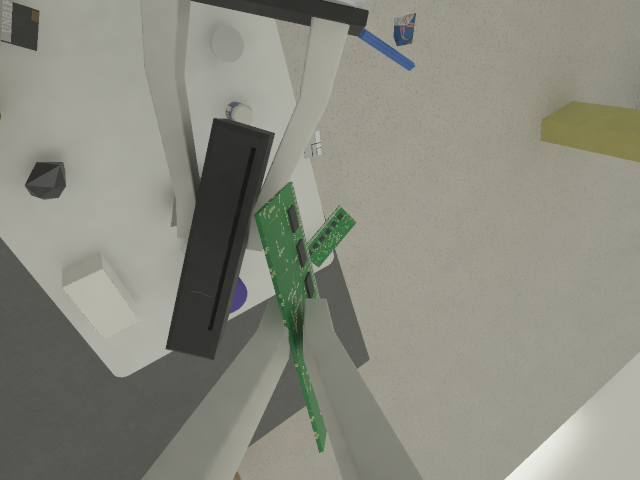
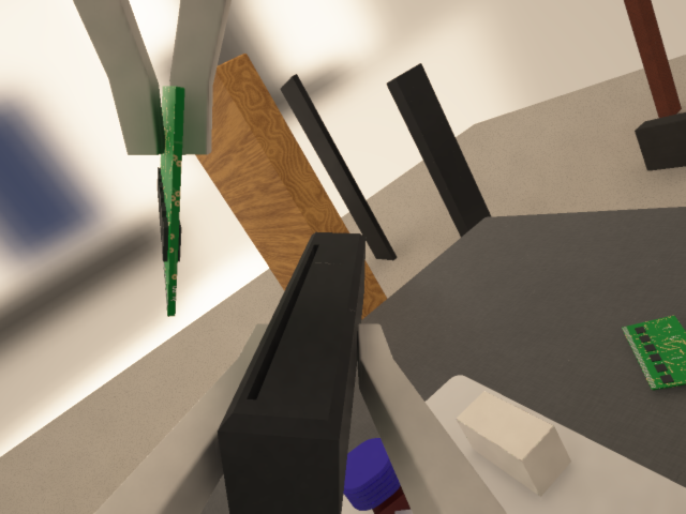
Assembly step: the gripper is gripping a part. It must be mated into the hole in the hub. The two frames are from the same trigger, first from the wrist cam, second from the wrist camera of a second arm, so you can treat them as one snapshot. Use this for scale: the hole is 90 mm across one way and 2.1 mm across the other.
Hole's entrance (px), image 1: (230, 245)
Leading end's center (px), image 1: (314, 282)
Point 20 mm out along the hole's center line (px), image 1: (220, 260)
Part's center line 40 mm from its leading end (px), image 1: (296, 334)
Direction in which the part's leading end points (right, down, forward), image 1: [0.14, -0.34, 0.93]
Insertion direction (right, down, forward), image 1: [-0.03, -0.29, 0.96]
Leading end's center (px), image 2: (164, 248)
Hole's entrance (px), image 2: (294, 297)
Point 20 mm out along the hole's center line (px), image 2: (291, 236)
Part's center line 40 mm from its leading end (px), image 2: (169, 112)
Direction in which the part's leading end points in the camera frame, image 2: [-0.16, 0.94, 0.31]
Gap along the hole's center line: 14 mm
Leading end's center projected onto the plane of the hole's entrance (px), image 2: (171, 289)
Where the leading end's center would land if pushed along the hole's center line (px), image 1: (314, 270)
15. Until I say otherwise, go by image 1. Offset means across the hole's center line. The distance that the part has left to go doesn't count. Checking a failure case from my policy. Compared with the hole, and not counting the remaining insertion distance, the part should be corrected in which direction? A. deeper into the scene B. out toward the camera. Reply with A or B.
B
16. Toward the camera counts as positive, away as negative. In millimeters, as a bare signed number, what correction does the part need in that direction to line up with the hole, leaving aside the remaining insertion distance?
2
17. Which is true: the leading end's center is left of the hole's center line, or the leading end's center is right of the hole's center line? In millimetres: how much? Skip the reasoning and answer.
Right, 40 mm
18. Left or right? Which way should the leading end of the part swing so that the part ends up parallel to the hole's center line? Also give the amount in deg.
Left, 9°
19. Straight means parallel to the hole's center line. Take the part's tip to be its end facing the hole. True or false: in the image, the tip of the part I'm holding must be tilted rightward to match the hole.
False
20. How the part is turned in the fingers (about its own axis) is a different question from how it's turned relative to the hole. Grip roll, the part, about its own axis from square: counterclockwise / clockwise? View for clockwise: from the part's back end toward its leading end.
Counterclockwise
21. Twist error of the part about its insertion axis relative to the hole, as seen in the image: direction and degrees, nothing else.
counterclockwise 28°
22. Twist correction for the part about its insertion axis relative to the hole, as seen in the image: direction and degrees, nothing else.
clockwise 28°
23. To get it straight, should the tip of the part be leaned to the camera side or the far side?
Lean it 5° to the far side.
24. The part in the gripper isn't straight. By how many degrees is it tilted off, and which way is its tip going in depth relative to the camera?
5°, tip toward the camera
